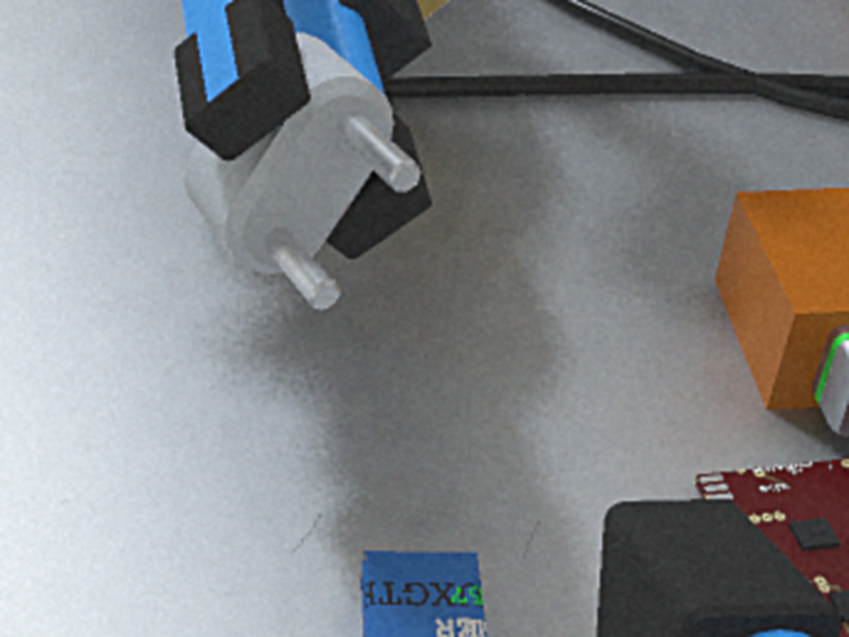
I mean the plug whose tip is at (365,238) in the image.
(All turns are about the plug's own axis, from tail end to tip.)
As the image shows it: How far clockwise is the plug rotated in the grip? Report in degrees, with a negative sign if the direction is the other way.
-10

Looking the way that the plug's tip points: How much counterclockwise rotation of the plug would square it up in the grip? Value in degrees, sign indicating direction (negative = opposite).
10
